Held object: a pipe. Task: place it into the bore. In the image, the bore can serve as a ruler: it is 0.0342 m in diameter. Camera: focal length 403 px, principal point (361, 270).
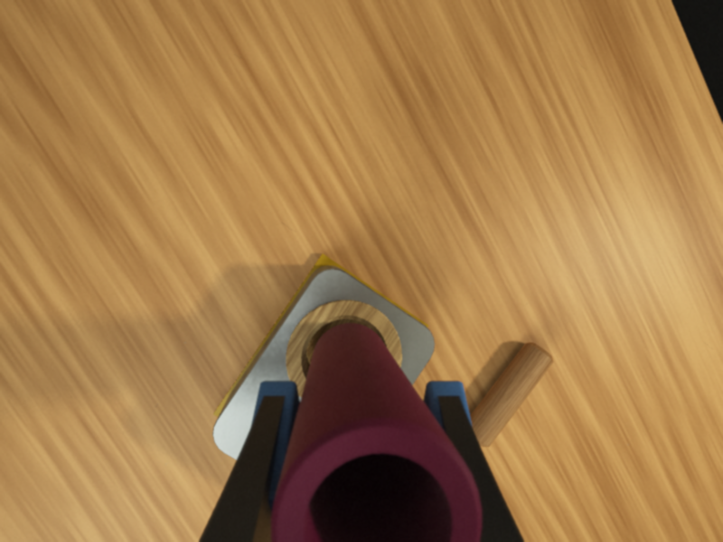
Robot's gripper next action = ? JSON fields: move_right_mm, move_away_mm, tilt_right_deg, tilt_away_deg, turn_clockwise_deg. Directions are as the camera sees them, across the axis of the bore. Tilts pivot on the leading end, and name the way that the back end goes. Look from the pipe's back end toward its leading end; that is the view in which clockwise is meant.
{"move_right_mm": -1.7, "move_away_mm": -0.6, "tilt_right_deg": 3, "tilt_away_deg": 5, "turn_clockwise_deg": 0}

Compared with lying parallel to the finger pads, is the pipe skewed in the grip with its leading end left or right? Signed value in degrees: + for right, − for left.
-4
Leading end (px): (350, 360)
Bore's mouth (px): (345, 358)
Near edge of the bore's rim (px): (331, 322)
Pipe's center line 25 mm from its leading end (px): (352, 375)
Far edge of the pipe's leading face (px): (362, 395)
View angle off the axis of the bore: 17°
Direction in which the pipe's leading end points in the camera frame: [-0.07, 0.00, 1.00]
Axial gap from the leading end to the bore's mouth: 3.5 mm
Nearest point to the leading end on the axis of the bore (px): (345, 360)
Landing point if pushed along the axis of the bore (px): (349, 358)
